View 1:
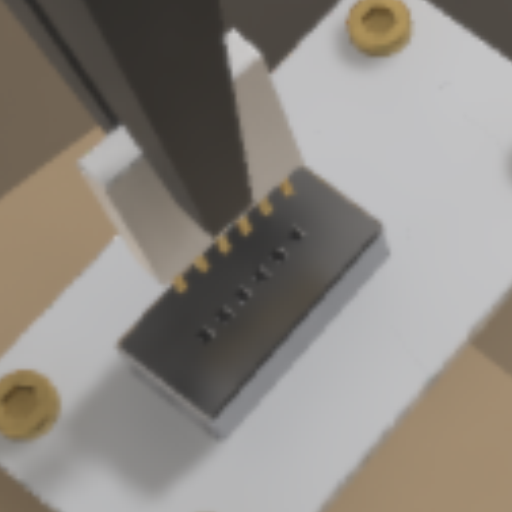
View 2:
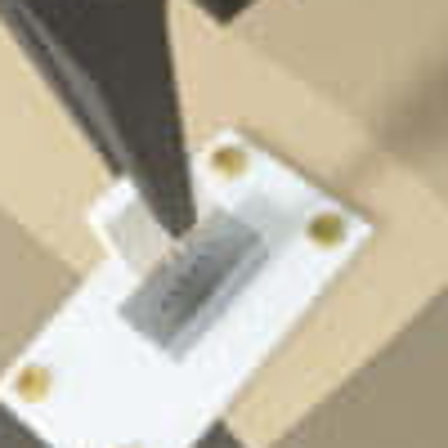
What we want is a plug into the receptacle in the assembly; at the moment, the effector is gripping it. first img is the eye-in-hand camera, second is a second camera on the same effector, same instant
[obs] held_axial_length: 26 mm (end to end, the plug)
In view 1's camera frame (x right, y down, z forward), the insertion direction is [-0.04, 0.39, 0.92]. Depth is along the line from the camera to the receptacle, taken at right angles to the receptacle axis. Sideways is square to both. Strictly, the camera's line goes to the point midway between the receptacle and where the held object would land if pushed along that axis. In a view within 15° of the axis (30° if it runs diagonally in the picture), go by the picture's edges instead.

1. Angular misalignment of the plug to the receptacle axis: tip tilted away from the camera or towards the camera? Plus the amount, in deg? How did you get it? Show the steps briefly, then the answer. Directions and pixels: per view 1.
If it were straight, the plug would be seen about 24° from end-on
It's seen about 26° from end-on
Its top leans 26 - 24 = 2° away from the camera, so its tip points towards the camera
=> Towards, 2 deg

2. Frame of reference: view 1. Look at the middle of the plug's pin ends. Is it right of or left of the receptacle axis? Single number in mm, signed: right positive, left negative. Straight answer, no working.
0.3

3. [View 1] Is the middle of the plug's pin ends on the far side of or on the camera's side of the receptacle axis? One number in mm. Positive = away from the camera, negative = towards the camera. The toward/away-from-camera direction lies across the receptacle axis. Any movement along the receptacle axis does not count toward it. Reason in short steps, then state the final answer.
View 1: tip at [235, 239], receptacle at [251, 284]
View 2: tip at [175, 254], receptacle at [189, 274]
Let g be the gap along the axis, d the offset away from view 1's camera, and s the offset to the right in view 1
s ≈ 0.3 mm
In view 1 it looks 4.3 mm out along the axis: 0.38 g + 0.92 d = 4.3
In view 2 it looks 3.7 mm out along the axis: 0.45 g - 0.88 d + 0.11 s = 3.7
Solving: g = 9.6 mm, d = 0.7 mm
=> 0.7

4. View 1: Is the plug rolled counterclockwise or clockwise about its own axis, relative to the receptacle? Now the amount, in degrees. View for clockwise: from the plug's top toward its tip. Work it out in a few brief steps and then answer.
Across its tip, its midline runs from [178, 290] to [290, 189]
Matched to the receptacle, that would run from [184, 295] to [285, 184]
So it's rolled about 6° clockwise
=> Clockwise, 6 deg

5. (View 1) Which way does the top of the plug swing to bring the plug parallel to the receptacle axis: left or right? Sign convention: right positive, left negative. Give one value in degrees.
2
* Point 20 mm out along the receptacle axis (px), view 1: [215, 201]
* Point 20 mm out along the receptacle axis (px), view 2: [158, 221]
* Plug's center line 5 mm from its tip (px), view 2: [168, 242]
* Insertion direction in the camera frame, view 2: [0.04, 0.43, 0.90]
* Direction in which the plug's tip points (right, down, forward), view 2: [0.00, 0.41, 0.91]
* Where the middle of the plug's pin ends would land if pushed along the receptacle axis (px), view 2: [189, 278]
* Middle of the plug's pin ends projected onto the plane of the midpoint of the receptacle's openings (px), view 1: [251, 277]
